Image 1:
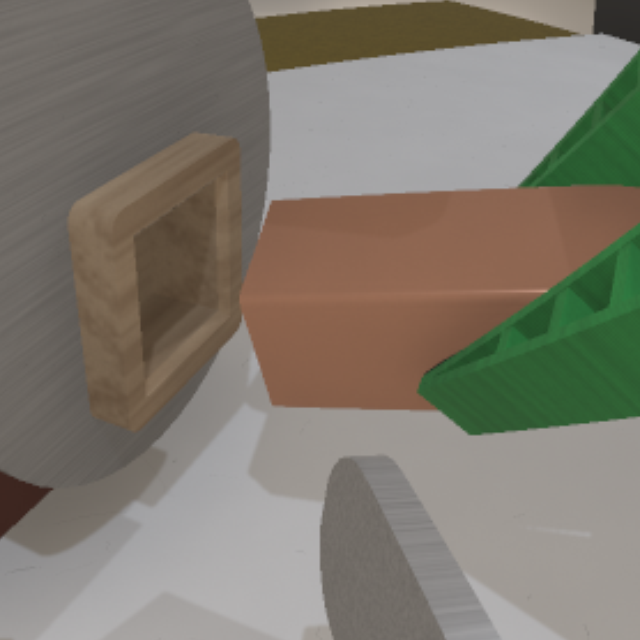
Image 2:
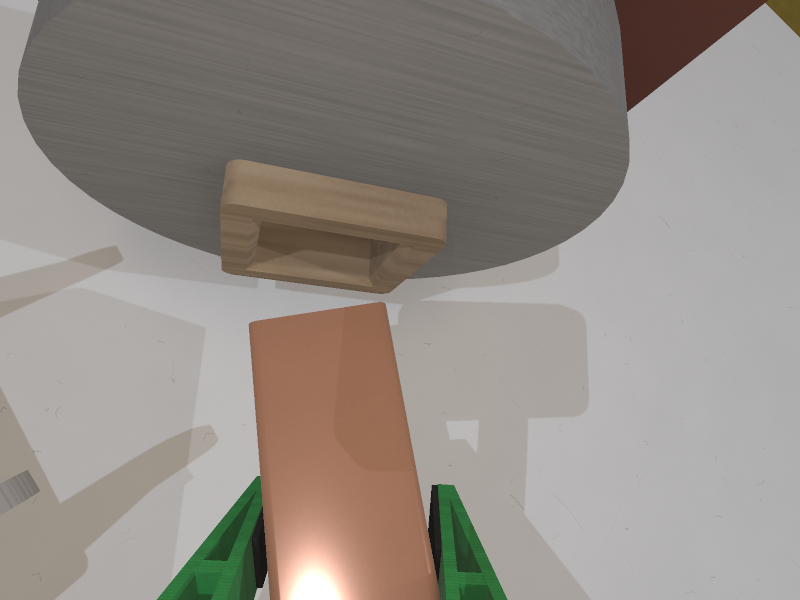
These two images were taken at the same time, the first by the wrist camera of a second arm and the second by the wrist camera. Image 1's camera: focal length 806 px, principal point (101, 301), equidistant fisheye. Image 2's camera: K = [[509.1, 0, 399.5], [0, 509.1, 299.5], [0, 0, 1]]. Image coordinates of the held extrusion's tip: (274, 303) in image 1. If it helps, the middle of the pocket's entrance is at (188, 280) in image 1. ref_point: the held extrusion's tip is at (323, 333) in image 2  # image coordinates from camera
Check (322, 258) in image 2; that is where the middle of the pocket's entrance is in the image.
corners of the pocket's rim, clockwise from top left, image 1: (140, 241), (223, 181), (226, 312), (150, 385)
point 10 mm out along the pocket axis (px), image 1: (231, 291)
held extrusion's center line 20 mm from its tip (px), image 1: (374, 301)
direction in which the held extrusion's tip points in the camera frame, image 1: [-0.87, 0.01, 0.49]
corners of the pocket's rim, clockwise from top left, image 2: (260, 224), (404, 247), (368, 284), (253, 268)
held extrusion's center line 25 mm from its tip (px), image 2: (337, 438)
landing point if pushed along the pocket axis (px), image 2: (329, 261)
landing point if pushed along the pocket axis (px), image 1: (193, 282)

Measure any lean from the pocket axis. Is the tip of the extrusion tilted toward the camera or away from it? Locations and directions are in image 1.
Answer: toward

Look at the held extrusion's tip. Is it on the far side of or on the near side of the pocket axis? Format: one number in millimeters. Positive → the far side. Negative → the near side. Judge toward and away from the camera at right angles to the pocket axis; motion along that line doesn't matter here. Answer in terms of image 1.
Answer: 2.5

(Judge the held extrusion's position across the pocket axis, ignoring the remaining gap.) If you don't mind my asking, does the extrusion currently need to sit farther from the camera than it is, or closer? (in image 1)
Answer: closer

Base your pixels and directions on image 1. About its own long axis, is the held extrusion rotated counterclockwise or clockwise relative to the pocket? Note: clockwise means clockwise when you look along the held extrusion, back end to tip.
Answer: counterclockwise

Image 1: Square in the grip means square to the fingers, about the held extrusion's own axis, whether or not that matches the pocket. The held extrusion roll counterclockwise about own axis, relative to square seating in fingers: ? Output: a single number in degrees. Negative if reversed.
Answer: -2.0
